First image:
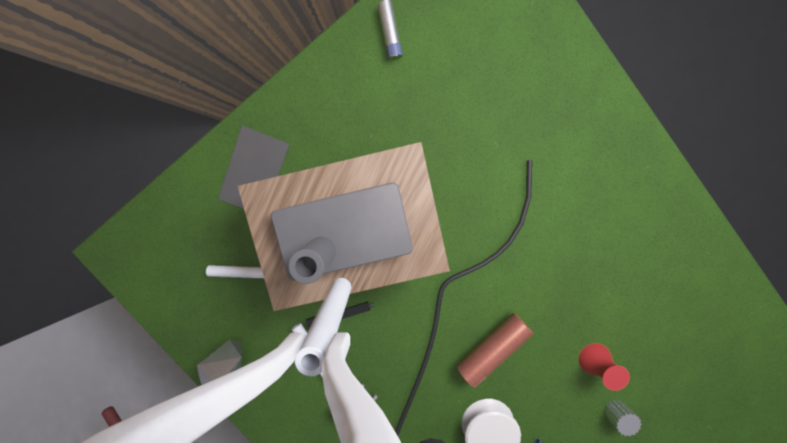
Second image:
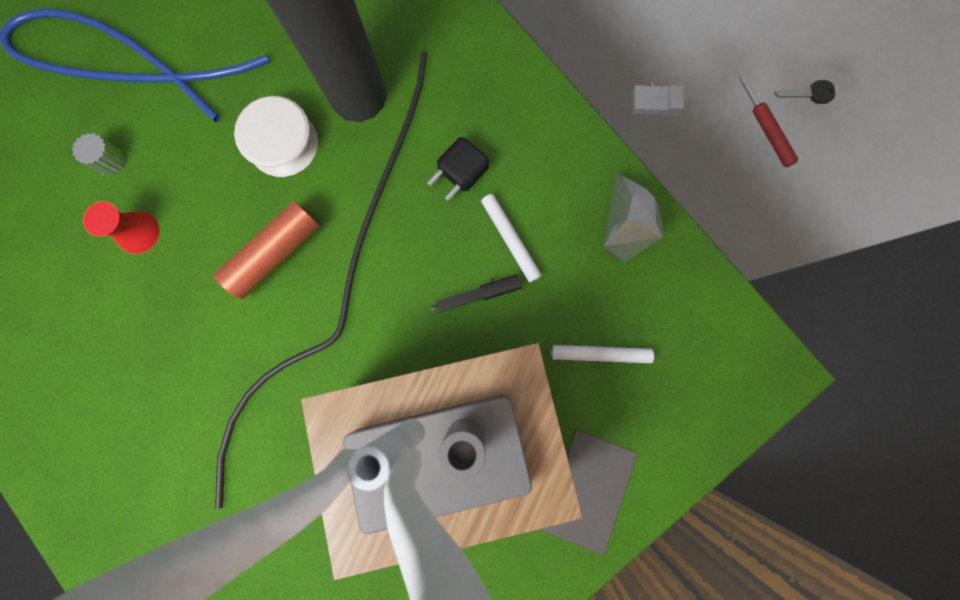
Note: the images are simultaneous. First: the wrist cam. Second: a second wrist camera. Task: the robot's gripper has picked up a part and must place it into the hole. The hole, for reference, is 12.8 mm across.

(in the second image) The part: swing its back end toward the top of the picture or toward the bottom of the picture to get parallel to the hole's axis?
down

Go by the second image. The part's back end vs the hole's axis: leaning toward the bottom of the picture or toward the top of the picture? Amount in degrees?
1.8 deg up

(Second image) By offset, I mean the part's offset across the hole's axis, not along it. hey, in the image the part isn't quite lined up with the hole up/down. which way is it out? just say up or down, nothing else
up

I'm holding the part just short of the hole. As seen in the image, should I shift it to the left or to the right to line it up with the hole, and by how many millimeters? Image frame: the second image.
To the right, 21.6 mm

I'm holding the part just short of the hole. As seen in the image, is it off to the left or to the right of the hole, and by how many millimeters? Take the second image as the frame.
To the left, 21.6 mm
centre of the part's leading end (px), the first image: [341, 287]
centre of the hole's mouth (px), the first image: [305, 266]
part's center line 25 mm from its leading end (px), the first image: [334, 304]
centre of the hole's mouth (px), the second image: [462, 455]
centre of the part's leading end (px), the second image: [411, 432]
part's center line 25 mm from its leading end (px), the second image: [402, 440]
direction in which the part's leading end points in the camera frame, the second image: [0.01, 0.16, 0.99]
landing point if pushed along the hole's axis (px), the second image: [413, 430]
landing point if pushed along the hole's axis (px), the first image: [342, 284]

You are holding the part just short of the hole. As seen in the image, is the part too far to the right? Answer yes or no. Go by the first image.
Yes

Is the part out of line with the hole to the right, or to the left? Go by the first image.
right
